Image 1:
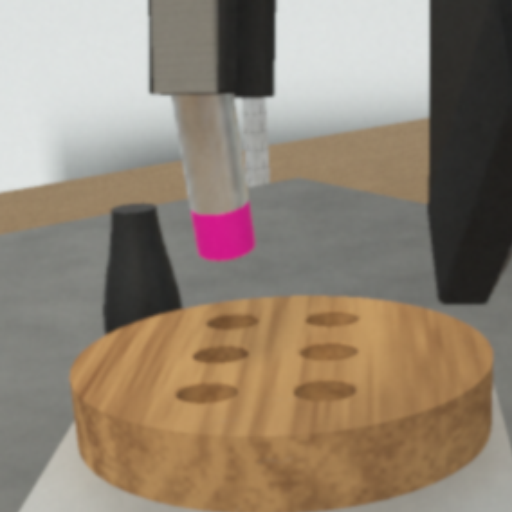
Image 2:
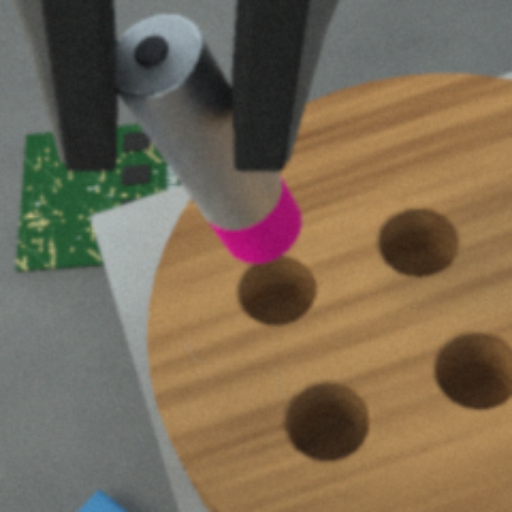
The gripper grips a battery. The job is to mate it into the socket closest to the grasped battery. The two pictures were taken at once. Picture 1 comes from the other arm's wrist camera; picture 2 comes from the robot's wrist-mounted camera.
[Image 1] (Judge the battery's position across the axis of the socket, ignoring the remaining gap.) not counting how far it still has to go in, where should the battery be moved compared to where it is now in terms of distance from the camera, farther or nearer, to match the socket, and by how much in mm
farther, 3 mm
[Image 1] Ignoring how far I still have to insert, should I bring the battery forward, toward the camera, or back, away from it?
I should bring it back.
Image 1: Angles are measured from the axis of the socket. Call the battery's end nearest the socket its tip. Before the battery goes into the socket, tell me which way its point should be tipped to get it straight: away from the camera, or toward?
Toward
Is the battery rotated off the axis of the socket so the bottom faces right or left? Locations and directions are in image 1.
Right
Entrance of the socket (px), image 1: (207, 391)
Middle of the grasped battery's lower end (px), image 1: (226, 249)
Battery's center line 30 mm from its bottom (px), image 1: (208, 131)
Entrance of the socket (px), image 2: (277, 289)
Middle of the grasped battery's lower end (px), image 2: (262, 228)
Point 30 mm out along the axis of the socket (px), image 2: (261, 213)
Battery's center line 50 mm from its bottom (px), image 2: (153, 54)
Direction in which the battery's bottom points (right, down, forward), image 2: [0.36, 0.43, 0.82]
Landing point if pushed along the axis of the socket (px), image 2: (282, 322)
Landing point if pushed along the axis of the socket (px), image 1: (235, 392)
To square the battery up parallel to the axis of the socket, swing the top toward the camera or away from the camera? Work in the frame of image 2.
Toward
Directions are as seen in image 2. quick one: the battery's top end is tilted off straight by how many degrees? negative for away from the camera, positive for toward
-2°
